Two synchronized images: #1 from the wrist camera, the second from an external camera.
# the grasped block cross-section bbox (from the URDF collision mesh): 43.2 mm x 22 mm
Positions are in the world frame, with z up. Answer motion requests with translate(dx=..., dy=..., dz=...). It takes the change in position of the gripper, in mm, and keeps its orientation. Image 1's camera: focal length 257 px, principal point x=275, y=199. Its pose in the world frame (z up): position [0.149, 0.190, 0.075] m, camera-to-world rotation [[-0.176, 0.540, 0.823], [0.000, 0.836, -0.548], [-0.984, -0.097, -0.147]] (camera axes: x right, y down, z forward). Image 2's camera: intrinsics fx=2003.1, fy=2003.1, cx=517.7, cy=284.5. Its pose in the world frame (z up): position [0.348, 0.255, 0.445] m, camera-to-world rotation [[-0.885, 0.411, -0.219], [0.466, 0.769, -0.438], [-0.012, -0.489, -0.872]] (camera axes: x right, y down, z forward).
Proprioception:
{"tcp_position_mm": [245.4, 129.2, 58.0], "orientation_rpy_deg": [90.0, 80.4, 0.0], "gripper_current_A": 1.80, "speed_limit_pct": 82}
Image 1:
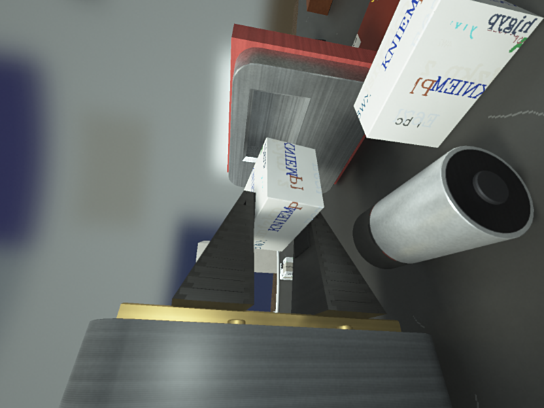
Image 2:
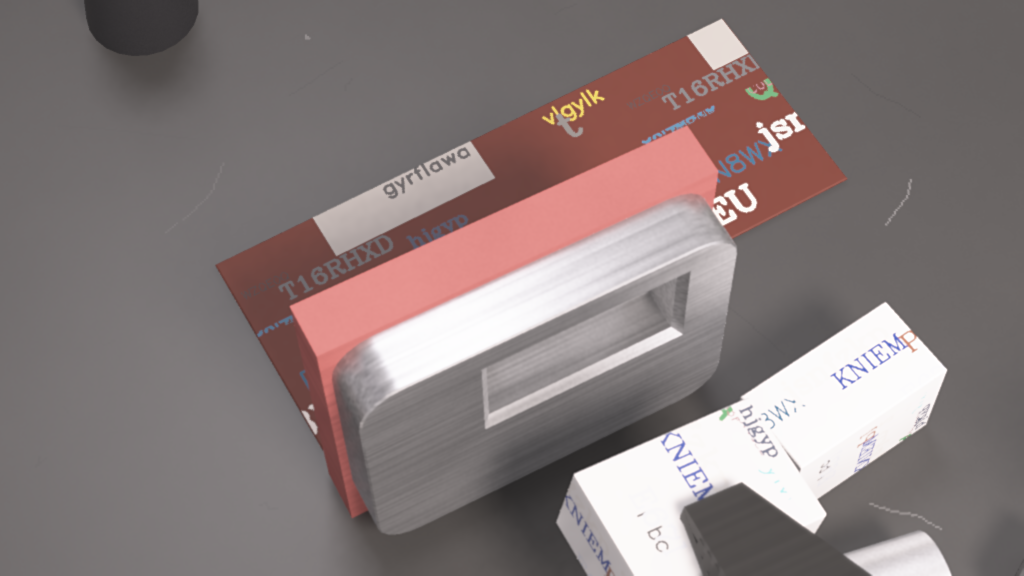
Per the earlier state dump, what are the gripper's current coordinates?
[245.4, 129.2, 58.0]

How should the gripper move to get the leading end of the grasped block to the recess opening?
translate(dx=0.3, dy=-28.3, dz=1.4)
